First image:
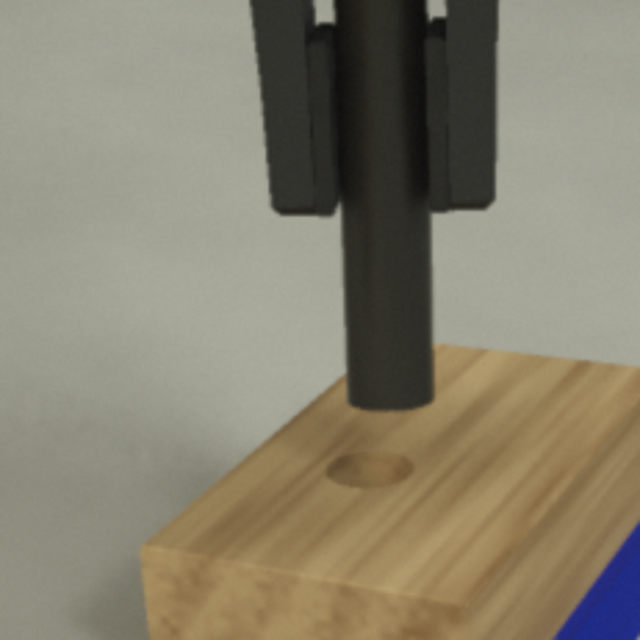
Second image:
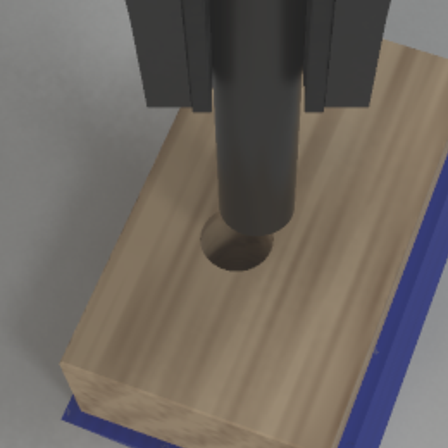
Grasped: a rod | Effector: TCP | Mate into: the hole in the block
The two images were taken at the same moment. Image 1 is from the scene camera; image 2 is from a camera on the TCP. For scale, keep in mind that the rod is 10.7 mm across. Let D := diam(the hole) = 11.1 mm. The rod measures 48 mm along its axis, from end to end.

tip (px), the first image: [390, 399]
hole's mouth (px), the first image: [369, 469]
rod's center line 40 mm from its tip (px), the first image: [382, 59]
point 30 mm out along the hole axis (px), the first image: [359, 235]
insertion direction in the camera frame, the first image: [0.07, 0.87, 0.48]
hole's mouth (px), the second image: [236, 238]
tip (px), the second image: [256, 205]
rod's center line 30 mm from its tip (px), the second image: [257, 28]
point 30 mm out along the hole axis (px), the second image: [231, 105]
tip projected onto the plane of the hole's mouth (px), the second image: [256, 241]
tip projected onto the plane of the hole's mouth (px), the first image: [393, 470]

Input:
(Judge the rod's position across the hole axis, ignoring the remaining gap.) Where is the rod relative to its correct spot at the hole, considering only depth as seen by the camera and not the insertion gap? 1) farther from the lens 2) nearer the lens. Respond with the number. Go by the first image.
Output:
2

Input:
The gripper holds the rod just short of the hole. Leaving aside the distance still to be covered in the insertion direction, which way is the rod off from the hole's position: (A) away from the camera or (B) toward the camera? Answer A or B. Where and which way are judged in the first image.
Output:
B

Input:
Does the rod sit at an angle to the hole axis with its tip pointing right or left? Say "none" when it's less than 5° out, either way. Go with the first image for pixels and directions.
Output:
none

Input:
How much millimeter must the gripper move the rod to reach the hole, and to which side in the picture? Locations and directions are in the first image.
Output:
3.0 mm to the left

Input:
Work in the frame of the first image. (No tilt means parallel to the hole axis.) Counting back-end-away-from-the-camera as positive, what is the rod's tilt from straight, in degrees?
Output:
6 degrees

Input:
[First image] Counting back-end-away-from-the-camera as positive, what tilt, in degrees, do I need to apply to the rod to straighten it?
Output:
-6 degrees
